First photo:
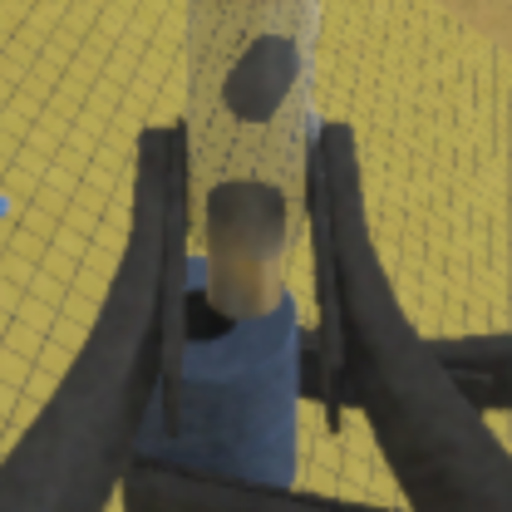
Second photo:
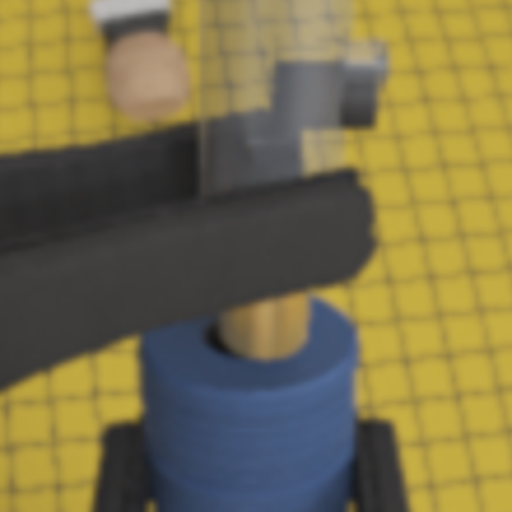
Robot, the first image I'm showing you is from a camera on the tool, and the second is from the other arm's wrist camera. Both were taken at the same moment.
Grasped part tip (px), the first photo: (243, 296)
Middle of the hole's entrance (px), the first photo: (198, 314)
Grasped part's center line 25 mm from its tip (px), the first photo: (250, 76)
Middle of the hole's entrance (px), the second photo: (248, 333)
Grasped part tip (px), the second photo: (264, 336)
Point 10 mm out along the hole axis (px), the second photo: (247, 236)
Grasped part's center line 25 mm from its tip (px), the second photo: (274, 68)
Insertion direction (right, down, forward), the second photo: [0.02, 0.86, 0.50]
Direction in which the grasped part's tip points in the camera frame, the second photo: [-0.02, 0.84, 0.54]
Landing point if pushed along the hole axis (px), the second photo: (264, 359)
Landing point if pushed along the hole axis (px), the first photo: (244, 314)

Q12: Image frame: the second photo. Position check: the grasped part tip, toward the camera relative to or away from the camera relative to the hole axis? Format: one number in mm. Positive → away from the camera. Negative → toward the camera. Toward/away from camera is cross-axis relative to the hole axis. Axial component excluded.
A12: -4.5

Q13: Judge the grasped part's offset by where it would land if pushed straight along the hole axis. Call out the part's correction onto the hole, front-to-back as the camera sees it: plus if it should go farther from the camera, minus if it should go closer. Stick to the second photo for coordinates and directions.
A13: +4.5 mm

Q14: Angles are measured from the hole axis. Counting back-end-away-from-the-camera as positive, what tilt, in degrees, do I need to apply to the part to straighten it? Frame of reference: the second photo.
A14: 2 degrees

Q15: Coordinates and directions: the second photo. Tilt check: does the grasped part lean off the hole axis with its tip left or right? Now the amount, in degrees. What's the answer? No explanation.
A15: Left, 2°

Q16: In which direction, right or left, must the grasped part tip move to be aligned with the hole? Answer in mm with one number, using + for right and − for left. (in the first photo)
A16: -4.7

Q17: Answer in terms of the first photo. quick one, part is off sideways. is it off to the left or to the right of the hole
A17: to the right
